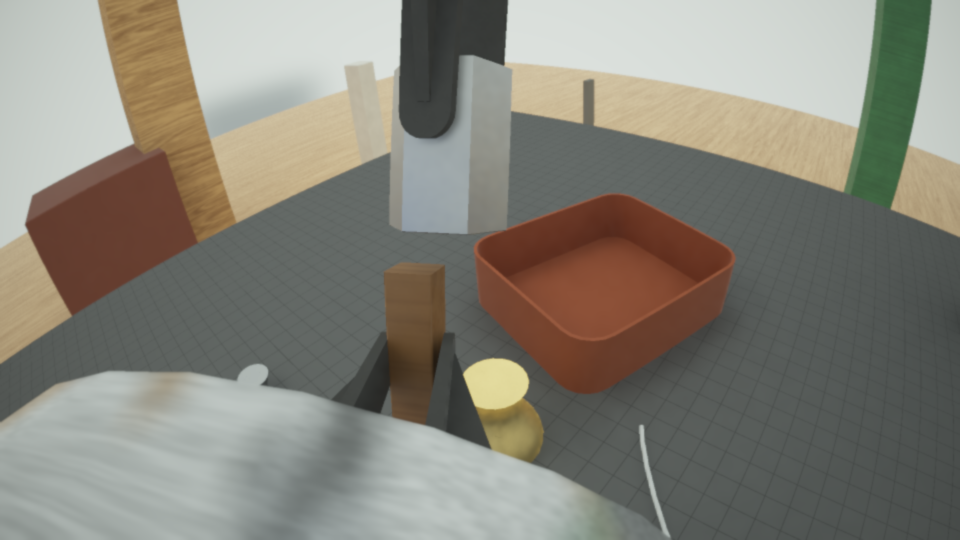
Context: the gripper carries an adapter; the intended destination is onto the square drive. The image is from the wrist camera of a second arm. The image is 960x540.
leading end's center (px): (446, 228)
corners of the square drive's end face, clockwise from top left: (382, 272), (401, 262), (445, 264), (430, 275)
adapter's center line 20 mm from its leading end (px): (448, 149)
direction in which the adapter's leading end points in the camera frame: [-0.03, 0.98, 0.19]
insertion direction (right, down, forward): [-0.01, 0.98, 0.22]
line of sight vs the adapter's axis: 84°
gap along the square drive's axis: 10.1 mm
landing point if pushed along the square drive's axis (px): (446, 266)

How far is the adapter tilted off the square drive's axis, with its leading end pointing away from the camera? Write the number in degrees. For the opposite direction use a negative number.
-1

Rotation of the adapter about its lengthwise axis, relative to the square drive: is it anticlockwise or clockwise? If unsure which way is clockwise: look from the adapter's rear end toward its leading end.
anticlockwise

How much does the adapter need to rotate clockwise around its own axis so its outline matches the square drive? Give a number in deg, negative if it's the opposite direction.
4

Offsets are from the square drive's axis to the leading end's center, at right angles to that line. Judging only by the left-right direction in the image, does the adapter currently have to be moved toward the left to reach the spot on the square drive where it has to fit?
Yes

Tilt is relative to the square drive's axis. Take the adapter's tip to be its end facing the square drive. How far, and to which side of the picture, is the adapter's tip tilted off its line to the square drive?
2° to the left
